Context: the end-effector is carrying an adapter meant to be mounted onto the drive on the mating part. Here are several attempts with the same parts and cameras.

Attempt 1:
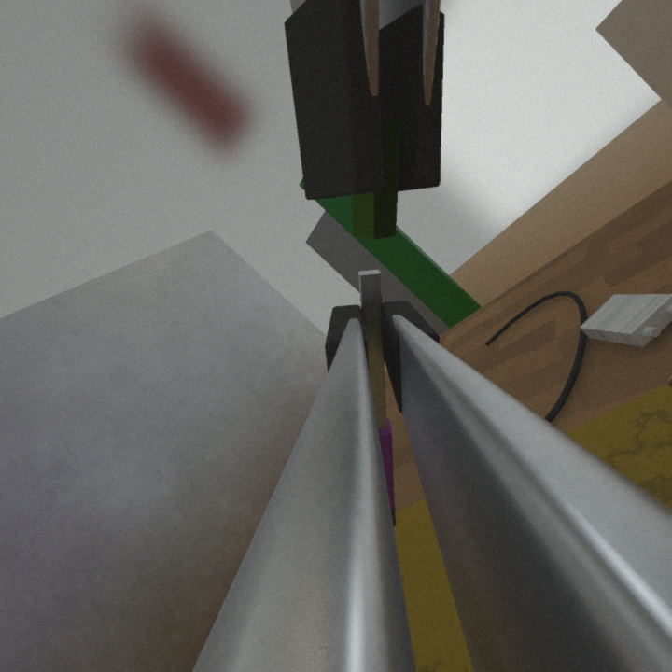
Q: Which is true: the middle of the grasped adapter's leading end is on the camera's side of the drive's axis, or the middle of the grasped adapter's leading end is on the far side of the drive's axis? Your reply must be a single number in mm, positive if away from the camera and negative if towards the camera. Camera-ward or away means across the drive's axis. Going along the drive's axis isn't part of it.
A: -2.2
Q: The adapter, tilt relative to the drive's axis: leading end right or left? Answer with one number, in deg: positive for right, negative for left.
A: -3.2
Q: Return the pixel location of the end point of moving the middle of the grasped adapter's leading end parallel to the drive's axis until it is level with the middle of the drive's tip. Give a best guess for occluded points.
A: [376, 273]
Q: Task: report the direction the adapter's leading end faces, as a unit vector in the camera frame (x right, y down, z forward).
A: [0.06, 0.85, 0.53]

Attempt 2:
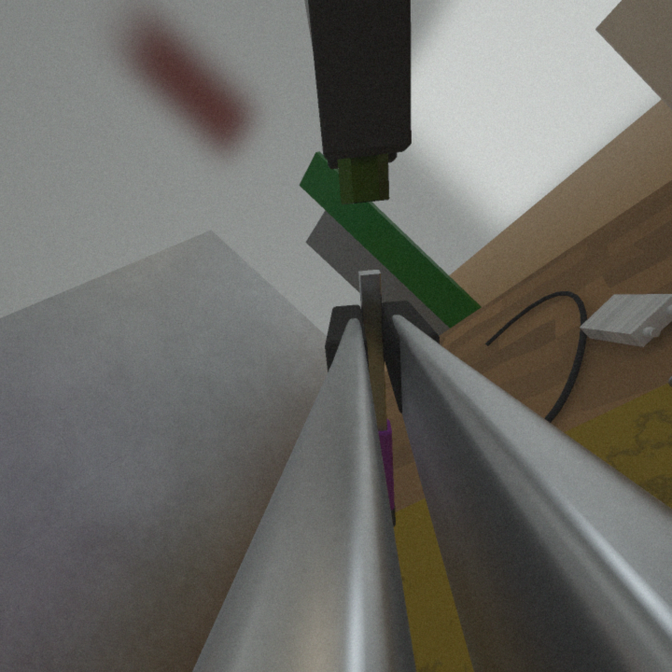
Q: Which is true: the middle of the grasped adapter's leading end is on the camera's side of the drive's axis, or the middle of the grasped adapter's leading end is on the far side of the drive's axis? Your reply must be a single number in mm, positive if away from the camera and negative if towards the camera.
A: 0.0
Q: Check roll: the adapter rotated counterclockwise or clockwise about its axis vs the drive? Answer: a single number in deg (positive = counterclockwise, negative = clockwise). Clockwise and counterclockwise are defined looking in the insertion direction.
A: 0.0
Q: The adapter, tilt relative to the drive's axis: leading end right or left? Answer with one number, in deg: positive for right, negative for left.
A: 0.0
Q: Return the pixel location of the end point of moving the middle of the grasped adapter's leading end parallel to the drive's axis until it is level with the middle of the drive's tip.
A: [369, 272]
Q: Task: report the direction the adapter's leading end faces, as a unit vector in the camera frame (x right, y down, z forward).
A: [0.10, 0.92, 0.38]

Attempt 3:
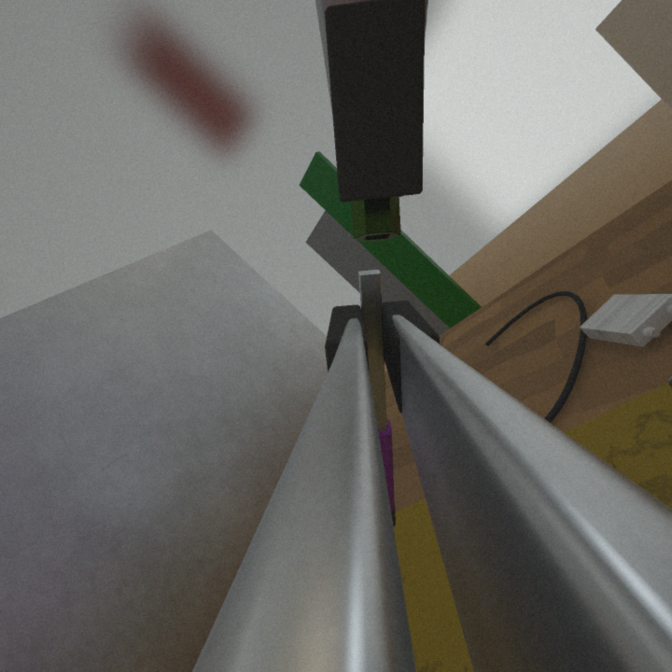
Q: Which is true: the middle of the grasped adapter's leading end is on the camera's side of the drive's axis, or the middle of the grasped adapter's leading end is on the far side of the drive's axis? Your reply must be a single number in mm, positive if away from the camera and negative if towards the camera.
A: -2.1
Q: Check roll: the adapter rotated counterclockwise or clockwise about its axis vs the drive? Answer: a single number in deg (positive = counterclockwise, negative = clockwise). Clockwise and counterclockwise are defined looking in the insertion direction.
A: 0.0
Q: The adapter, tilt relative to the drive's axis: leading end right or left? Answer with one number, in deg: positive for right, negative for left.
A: 0.6
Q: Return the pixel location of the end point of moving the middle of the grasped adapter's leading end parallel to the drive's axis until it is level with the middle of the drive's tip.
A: [378, 273]
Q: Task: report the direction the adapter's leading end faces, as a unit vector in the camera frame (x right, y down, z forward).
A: [0.08, 0.99, 0.11]

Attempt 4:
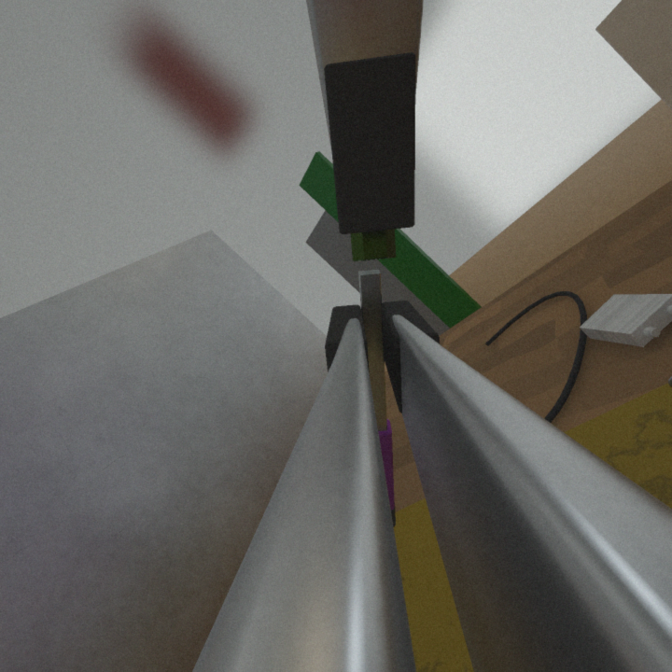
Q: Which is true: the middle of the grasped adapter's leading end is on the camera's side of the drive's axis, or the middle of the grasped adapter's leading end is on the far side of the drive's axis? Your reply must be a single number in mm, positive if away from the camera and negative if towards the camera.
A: 4.1
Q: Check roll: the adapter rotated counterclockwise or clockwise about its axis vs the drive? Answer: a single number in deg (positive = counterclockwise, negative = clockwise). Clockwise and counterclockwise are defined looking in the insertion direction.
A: 0.0
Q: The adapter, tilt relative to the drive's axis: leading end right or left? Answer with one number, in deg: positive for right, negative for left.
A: 1.0
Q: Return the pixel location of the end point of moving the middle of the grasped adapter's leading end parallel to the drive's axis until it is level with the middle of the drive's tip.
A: [374, 269]
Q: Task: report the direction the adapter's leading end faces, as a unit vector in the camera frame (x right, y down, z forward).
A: [0.10, 0.97, 0.21]

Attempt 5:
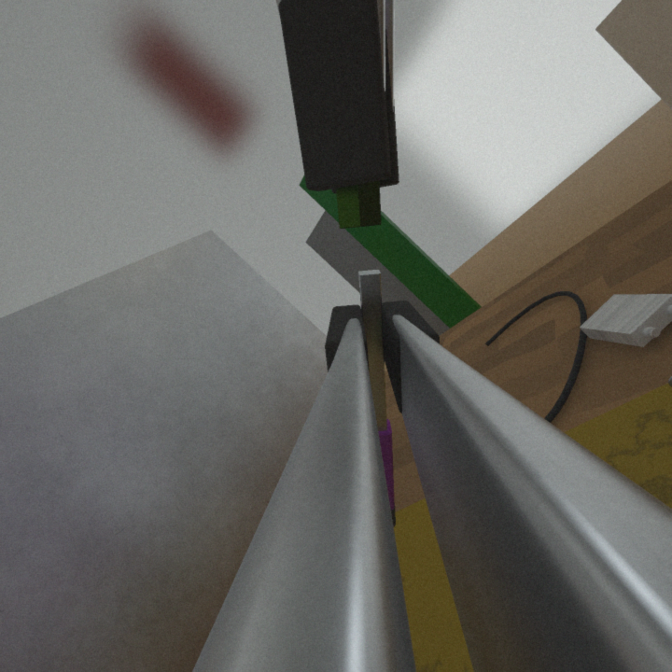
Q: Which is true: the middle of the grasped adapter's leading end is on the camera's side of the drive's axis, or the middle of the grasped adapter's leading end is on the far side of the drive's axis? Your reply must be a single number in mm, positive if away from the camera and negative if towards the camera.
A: 0.0
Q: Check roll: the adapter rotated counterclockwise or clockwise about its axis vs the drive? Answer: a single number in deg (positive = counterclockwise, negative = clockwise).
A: -31.8
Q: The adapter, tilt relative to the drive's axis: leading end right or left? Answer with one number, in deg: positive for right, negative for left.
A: 0.0
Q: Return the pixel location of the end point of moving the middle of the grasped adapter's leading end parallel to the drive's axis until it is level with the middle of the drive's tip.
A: [363, 272]
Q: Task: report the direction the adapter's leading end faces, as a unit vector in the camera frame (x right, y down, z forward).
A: [0.09, 0.94, 0.33]

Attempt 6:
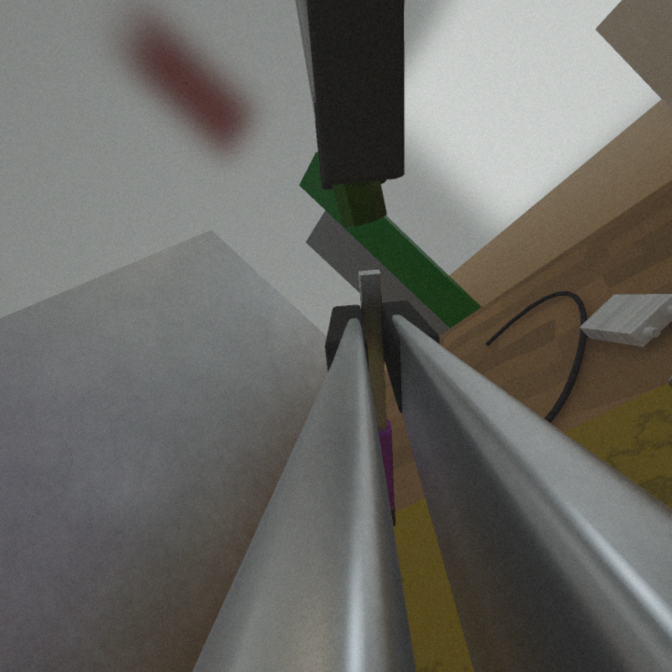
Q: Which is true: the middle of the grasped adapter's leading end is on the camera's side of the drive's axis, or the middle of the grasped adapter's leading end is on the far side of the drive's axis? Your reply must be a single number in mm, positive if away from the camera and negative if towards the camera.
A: 4.5
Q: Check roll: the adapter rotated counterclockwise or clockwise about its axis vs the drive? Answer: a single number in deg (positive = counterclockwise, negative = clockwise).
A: -0.6
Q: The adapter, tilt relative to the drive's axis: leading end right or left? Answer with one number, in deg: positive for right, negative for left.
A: 10.4
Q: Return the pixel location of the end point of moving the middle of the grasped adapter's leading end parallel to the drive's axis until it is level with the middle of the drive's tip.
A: [368, 269]
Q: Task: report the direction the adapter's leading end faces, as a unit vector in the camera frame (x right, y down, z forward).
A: [0.28, 0.87, 0.40]

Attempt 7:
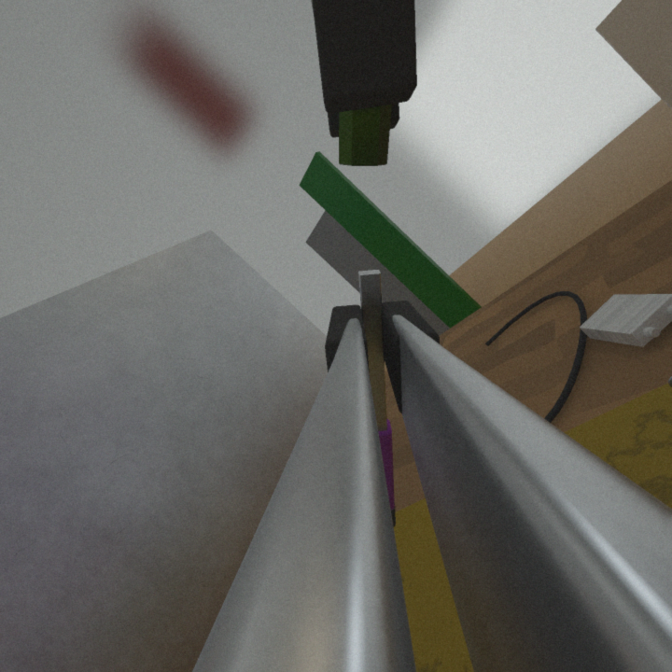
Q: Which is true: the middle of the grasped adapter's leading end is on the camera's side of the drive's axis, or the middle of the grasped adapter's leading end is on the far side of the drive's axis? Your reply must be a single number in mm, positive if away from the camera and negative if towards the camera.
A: 3.7
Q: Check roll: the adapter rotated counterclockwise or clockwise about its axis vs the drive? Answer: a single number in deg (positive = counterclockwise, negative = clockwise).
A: 0.0
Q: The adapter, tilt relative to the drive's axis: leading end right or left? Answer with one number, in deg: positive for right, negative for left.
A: -6.5
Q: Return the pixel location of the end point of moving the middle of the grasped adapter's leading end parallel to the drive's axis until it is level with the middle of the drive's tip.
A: [368, 269]
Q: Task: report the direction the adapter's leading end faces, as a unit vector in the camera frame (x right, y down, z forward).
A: [0.00, 0.85, 0.53]

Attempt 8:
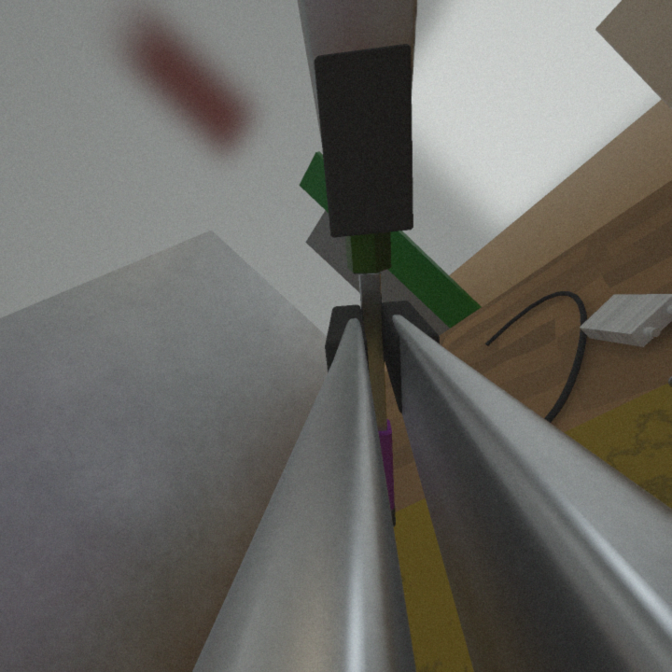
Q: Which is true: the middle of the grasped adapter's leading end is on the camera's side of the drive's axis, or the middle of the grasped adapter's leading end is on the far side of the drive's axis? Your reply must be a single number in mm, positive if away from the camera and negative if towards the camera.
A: 0.0
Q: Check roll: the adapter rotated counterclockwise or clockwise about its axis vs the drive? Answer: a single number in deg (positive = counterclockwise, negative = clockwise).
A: -16.7
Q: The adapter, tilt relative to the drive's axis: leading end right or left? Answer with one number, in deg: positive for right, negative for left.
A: -0.2
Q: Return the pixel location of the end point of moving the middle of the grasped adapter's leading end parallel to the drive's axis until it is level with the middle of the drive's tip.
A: [369, 272]
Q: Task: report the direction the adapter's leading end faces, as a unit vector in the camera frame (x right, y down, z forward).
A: [0.10, 0.89, 0.44]
